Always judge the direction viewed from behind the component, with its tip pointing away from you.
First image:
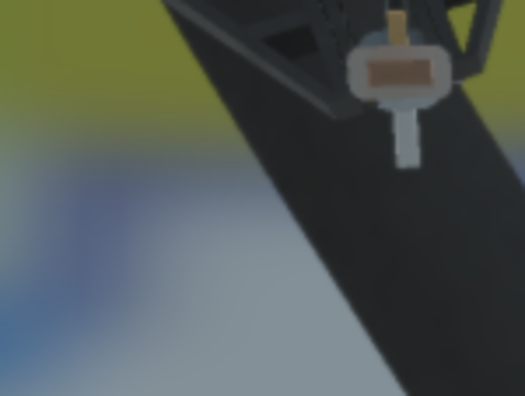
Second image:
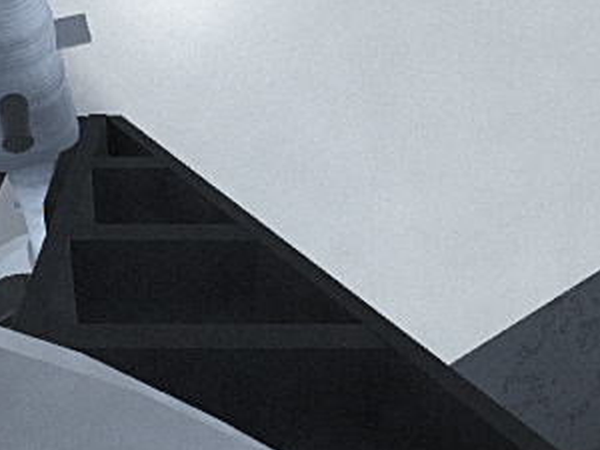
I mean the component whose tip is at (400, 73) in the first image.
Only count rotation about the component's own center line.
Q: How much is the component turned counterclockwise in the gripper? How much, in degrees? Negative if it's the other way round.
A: +17
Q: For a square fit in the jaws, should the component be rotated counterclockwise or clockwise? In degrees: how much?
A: 17° clockwise
